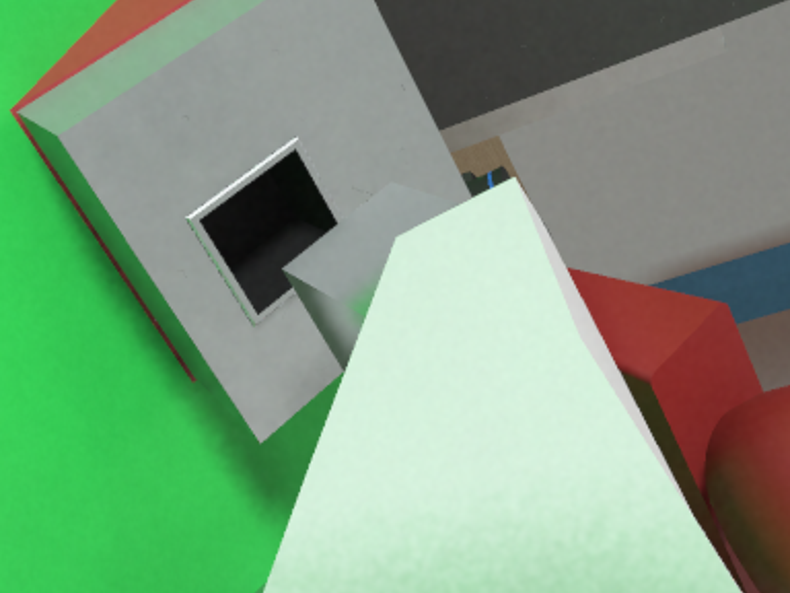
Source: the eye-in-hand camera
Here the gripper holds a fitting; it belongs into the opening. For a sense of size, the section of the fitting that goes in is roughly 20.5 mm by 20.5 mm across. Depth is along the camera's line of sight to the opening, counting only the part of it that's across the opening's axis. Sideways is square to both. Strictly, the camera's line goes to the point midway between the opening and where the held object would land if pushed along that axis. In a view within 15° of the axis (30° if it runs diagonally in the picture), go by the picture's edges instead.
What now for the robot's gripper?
It's lined up and straight, so push it straight in.
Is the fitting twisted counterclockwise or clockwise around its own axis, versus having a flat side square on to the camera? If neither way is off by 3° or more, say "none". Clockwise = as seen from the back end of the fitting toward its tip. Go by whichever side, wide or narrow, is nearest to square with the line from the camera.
Clockwise
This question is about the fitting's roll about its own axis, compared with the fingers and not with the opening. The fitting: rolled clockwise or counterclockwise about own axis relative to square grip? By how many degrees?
Clockwise, 6°
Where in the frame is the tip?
(365, 278)
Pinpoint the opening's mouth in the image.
(276, 231)
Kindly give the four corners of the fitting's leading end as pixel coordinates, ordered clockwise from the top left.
(283, 267), (386, 185), (440, 287), (345, 371)
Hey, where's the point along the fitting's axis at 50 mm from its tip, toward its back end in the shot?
(623, 407)
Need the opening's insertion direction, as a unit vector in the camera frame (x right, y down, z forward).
[-0.48, -0.09, 0.87]
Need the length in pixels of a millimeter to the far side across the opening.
5.1
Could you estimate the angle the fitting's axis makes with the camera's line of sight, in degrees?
35°
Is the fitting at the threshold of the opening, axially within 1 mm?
No
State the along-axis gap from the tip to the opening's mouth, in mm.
30.0 mm
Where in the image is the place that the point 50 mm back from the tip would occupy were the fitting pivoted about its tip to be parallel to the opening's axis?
(622, 411)
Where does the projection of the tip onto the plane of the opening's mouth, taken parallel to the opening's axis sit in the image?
(277, 232)
